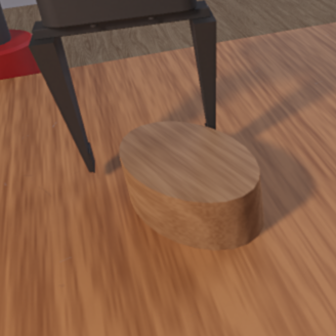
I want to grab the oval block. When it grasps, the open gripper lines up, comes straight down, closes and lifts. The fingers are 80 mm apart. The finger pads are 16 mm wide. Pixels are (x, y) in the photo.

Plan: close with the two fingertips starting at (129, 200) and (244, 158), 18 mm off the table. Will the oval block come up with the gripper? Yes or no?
Yes
